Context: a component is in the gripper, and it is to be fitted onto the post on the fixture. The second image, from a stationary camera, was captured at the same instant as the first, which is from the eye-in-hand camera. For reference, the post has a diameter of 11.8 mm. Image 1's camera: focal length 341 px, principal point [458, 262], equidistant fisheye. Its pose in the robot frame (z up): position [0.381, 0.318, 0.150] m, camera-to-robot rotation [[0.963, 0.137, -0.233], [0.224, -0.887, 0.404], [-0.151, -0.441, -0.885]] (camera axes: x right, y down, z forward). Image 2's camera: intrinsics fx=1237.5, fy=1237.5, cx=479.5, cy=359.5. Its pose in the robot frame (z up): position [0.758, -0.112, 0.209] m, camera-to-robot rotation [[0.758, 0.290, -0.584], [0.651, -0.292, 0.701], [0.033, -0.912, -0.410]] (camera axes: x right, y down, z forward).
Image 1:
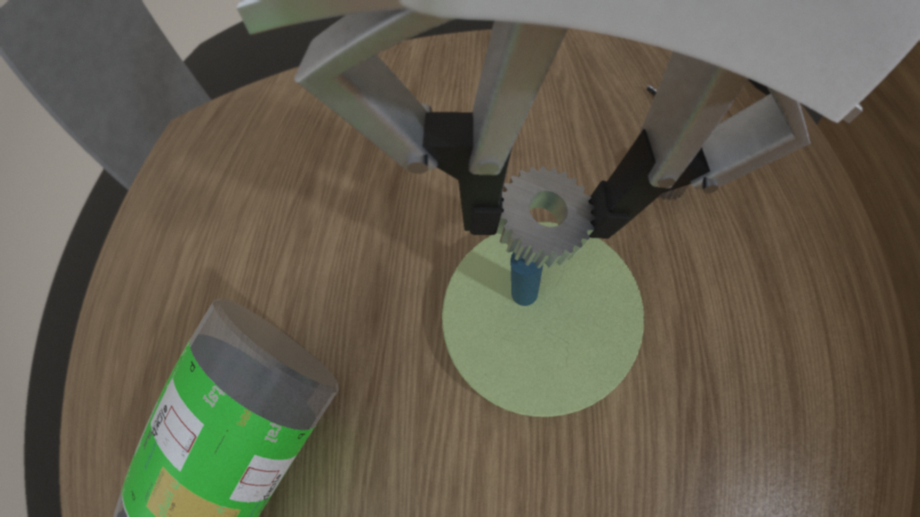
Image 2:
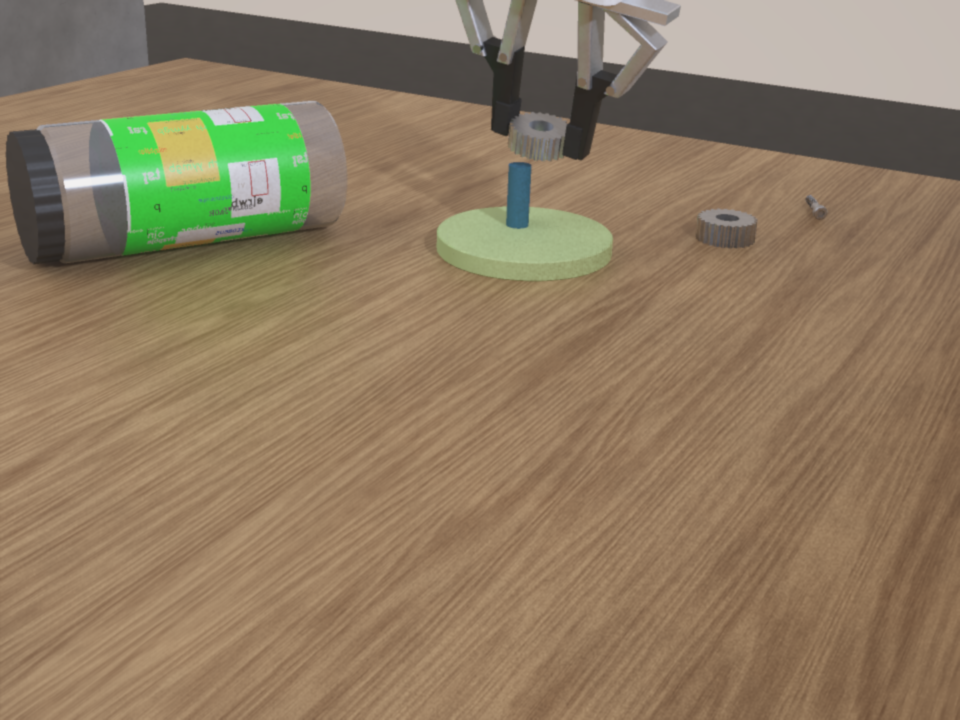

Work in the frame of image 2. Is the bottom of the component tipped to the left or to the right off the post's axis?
left

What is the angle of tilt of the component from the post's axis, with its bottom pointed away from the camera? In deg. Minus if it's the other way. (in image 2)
11.4

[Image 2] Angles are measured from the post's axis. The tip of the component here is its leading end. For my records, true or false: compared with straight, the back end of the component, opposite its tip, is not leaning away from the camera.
True

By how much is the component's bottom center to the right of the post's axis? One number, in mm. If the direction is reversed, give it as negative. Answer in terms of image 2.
8.8

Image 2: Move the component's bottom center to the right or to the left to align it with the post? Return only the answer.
left

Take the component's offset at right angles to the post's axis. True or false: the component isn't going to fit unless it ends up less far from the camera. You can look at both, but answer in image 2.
True

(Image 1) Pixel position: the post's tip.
[527, 260]

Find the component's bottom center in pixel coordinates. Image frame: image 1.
[540, 224]

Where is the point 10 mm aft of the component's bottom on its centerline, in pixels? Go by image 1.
[547, 211]

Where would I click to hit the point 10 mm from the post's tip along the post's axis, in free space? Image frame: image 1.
[527, 246]

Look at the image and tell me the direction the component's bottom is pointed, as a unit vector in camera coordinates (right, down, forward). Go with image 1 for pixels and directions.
[0.00, 0.31, 0.95]

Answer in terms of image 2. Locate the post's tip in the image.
[520, 164]

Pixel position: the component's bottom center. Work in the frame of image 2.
[538, 147]

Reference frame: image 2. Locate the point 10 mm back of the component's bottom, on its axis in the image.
[540, 129]

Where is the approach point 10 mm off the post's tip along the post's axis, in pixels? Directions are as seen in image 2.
[521, 145]

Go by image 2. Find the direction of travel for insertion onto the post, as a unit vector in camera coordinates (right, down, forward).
[-0.03, 0.91, 0.41]

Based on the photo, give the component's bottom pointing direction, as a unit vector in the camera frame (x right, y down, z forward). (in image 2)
[-0.10, 0.81, 0.58]

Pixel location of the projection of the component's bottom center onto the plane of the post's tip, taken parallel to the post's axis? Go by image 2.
[537, 162]

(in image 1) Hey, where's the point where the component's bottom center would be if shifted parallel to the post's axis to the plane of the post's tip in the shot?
[539, 235]

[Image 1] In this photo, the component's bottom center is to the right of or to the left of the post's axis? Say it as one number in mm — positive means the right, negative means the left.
3.5
